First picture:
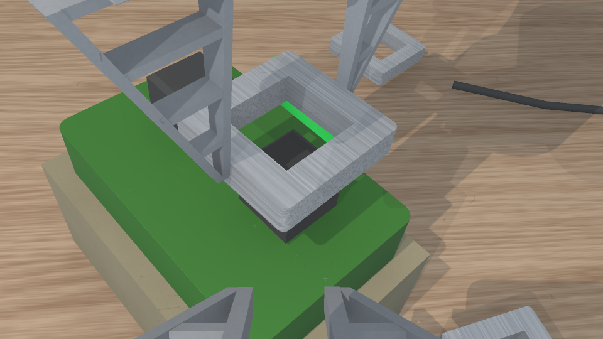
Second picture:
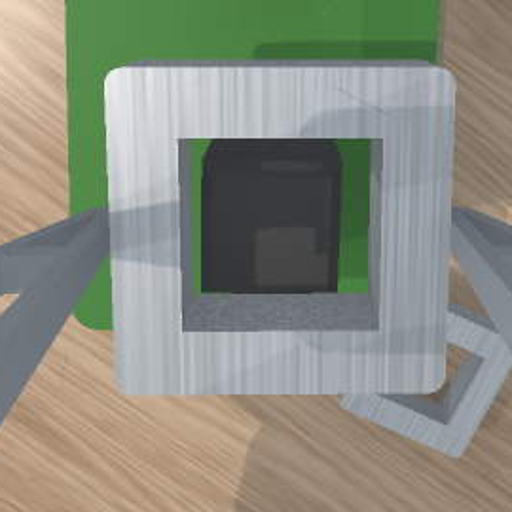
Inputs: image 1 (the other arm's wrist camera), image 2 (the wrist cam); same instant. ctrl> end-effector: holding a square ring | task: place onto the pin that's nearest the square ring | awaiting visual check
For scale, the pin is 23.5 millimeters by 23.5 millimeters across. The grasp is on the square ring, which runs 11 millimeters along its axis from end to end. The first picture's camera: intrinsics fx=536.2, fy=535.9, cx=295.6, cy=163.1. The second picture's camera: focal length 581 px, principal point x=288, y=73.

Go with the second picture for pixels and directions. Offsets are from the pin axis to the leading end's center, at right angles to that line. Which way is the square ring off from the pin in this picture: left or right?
right

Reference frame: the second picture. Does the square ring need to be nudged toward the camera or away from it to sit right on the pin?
Away from it

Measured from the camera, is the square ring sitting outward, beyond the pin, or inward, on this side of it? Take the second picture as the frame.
Inward

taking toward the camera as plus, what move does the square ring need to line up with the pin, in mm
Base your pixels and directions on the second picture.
-5.2 mm
